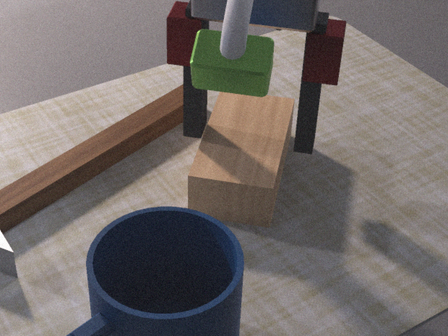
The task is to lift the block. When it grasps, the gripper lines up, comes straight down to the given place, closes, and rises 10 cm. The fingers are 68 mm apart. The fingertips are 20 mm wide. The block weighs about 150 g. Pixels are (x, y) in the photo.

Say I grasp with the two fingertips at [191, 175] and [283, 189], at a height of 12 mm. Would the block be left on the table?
No
